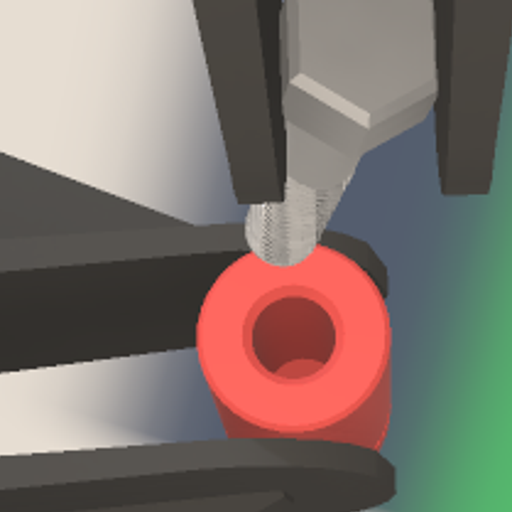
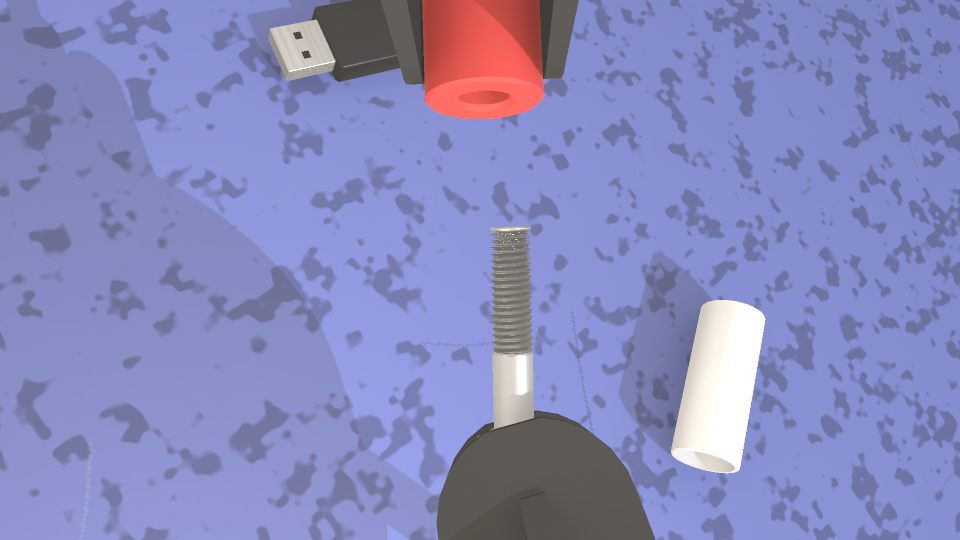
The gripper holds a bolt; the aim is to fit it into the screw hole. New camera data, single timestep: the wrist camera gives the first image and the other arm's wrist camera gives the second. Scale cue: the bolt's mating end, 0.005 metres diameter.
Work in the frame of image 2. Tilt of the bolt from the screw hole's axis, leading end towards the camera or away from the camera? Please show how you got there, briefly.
If it were straight, the bolt would be seen about 80° from end-on
It's seen about 92° from end-on
Its tail end leans 92 - 80 = 12° away from the camera, so its leading end points towards the camera
So: towards
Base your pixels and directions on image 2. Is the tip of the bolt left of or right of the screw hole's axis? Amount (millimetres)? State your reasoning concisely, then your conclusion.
Leading end at (510, 226), screw hole at (484, 101)
Gap along the axis ≈ 15.3 mm
Pushed straight in, it lands at (505, 100)
Its miss has a component of 20.7 px right
Scale that way ≈ 8.32 px/mm
Offset = 20.7 / 8.32 = 2.5 mm
So: right, 2.5 mm
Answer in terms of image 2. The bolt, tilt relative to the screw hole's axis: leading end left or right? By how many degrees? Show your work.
Leading end at (510, 226)
20 mm back along its center line: (513, 393)
If it were straight, that would be at (517, 398)
The difference has a component of 3.6 px left
At about 8.51 px/mm, that's 3.6 / 8.51 = 0.4 mm
Its tail end leans asin(0.4 / 20) = 1° that way, so its leading end points right
So: right, 1°
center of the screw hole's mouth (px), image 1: (293, 335)
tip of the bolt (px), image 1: (281, 231)
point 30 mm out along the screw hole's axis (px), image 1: (266, 187)
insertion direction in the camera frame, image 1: [0.02, 0.11, 0.99]
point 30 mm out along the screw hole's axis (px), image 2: (494, 352)
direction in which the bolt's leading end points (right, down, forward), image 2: [-0.02, -1.00, -0.09]
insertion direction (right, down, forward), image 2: [-0.04, -0.99, 0.11]
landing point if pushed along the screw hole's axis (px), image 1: (292, 301)
